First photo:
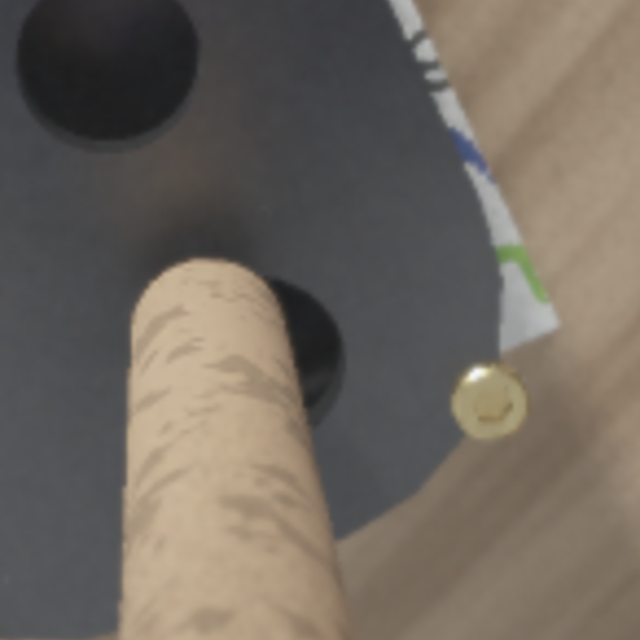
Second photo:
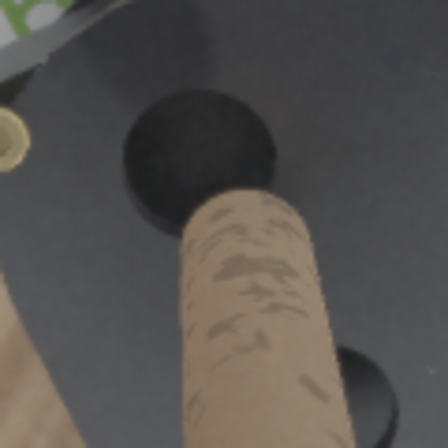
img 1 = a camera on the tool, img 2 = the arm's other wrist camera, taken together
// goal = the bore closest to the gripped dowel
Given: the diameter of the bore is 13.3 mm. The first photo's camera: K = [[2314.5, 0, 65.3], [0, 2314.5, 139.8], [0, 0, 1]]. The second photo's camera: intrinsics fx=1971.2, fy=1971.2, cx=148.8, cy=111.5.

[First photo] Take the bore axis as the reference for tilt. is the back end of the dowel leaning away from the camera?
no
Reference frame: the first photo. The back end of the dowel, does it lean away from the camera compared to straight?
No
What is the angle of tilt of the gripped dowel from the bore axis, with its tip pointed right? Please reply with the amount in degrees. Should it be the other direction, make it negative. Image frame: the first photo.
0
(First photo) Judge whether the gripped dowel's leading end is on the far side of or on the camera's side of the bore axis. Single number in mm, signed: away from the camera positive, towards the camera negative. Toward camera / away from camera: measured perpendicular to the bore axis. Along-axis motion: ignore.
-5.5
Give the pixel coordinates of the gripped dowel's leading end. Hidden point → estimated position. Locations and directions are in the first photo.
(207, 330)
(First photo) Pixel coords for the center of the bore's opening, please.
(254, 364)
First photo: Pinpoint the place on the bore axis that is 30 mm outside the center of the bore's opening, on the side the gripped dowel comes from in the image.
(282, 515)
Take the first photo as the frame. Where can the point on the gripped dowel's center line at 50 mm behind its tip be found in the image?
(231, 586)
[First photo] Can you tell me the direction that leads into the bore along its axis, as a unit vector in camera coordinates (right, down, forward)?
[0.02, -0.21, 0.98]
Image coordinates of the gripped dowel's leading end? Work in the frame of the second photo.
(245, 247)
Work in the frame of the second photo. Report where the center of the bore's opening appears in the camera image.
(199, 165)
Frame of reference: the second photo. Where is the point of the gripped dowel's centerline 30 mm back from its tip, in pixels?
(262, 392)
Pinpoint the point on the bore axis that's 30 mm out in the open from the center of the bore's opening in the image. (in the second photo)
(199, 267)
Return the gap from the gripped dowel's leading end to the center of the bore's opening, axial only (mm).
7.8 mm
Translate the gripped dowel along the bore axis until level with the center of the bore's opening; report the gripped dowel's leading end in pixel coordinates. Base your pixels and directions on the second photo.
(243, 222)
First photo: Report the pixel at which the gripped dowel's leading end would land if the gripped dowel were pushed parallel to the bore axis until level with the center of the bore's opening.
(203, 299)
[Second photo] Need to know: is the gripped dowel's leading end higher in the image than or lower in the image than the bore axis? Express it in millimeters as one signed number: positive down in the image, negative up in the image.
4.9
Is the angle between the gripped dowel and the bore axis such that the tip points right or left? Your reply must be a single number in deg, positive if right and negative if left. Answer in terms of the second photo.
-1
